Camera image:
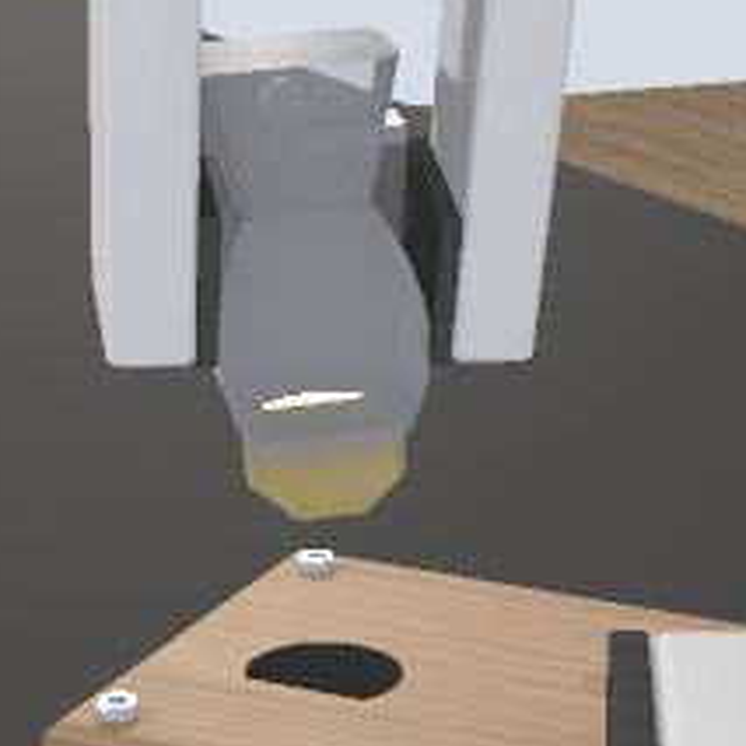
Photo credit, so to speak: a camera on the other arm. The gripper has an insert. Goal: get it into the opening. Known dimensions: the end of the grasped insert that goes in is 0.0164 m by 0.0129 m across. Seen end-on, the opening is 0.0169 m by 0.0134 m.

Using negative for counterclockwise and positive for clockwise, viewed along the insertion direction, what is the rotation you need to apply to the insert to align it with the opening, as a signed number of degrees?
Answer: +34.9°

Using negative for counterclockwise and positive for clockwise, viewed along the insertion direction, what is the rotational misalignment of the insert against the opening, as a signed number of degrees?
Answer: -34.9°

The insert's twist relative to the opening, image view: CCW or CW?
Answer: CCW

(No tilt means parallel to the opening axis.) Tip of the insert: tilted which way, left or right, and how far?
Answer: 4.5° to the right

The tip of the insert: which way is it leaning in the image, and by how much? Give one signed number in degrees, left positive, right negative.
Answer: -4.5°

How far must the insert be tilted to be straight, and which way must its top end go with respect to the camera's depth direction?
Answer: 2.4 degrees, top end away from the camera

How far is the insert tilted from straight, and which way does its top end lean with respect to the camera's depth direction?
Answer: 2.4 degrees, top end toward the camera

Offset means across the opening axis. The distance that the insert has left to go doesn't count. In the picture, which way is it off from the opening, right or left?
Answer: right

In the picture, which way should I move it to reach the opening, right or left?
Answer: left

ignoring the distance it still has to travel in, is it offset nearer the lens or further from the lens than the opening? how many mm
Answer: further from the lens, 1.6 mm

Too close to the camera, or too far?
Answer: Too far.
